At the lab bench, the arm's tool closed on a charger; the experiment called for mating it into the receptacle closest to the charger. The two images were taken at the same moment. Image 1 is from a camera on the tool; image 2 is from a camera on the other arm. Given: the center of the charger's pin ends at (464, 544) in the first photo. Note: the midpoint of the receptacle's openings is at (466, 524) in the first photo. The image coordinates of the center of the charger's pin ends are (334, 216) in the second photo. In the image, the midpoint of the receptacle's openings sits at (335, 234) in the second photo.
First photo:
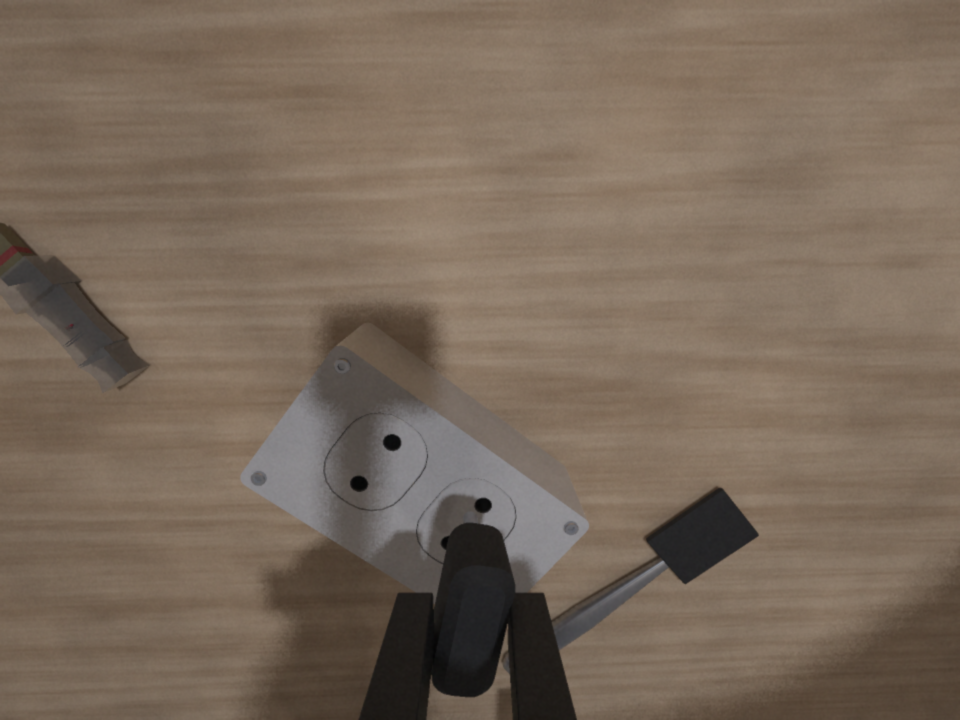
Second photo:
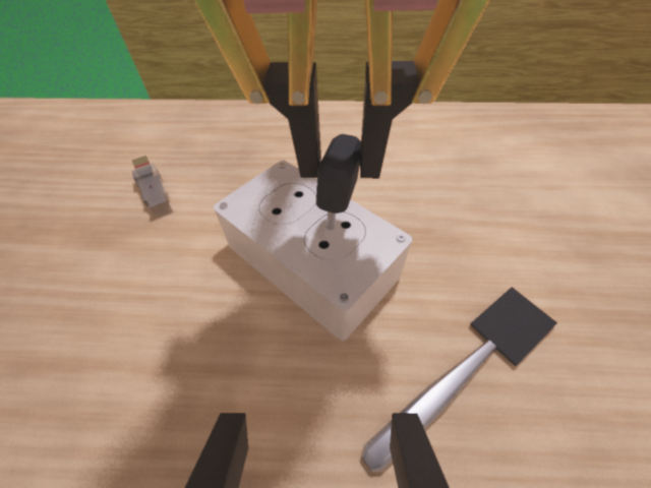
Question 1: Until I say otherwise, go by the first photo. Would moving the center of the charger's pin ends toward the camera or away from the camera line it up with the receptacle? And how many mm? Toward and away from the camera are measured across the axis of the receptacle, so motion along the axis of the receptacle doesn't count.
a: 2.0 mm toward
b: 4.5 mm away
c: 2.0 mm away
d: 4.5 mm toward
c
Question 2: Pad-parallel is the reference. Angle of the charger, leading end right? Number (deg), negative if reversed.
-5
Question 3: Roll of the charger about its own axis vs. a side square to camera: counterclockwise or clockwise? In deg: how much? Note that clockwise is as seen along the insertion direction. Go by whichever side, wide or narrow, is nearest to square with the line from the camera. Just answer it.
clockwise, 17°
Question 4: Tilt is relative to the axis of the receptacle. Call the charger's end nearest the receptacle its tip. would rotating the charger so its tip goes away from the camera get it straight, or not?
no
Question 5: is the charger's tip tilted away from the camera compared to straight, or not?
yes
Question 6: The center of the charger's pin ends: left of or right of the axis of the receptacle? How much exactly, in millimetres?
left, 0.5 mm
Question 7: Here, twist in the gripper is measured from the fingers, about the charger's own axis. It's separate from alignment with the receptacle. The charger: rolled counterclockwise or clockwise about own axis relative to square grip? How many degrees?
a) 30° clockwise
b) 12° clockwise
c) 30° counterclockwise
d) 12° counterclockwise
b
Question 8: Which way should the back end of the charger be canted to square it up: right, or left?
It should be canted left.
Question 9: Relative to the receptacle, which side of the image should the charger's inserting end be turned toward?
Right
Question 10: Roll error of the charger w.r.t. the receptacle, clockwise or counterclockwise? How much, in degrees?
counterclockwise, 27°
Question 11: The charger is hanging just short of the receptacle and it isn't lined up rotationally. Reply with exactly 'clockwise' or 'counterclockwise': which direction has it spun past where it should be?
counterclockwise
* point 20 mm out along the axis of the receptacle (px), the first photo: (465, 564)
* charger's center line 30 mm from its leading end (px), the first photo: (470, 612)
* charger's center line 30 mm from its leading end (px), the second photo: (340, 169)
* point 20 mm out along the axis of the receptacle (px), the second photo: (335, 210)
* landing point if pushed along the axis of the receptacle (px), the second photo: (334, 231)
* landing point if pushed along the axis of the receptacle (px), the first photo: (464, 519)
